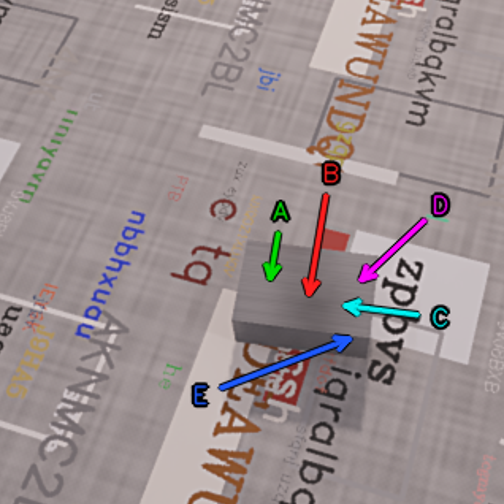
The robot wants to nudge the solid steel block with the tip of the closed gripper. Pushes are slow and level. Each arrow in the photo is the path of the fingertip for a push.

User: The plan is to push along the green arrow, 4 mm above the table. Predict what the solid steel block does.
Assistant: It slides, and turns counterclockwise by about 20° (seen from above).

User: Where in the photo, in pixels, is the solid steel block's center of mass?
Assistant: [306, 299]

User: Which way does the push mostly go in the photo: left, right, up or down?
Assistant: down

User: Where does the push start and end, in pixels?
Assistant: From [278, 233] to [270, 278]
